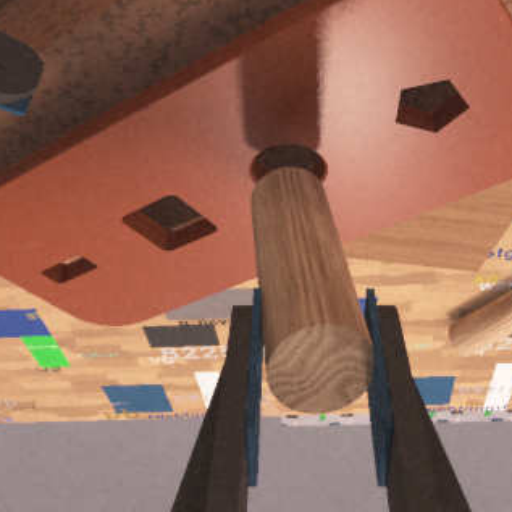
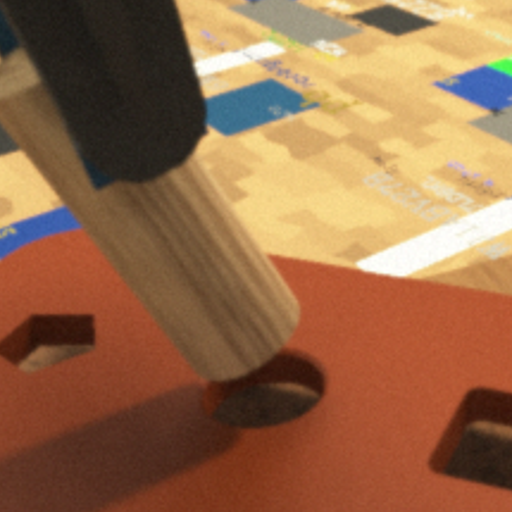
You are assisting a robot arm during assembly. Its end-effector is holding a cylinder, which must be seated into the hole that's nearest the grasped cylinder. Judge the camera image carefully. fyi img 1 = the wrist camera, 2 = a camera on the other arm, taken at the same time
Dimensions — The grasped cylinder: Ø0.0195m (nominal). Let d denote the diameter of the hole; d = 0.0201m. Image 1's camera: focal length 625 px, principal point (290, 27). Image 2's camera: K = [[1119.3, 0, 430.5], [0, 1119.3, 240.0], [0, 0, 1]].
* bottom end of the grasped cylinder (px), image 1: (288, 200)
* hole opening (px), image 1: (288, 170)
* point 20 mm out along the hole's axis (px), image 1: (288, 235)
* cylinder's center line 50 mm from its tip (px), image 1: (318, 351)
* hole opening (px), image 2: (263, 385)
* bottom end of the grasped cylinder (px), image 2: (245, 334)
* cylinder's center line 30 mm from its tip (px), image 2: (142, 192)
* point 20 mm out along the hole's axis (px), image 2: (248, 283)
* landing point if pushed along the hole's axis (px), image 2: (253, 390)
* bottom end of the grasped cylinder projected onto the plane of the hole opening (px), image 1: (288, 166)
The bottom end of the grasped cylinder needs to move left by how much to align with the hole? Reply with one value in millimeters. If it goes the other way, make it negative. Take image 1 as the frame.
0
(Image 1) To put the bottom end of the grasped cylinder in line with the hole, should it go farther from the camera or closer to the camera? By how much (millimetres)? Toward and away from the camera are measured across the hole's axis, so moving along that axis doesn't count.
farther, 2 mm
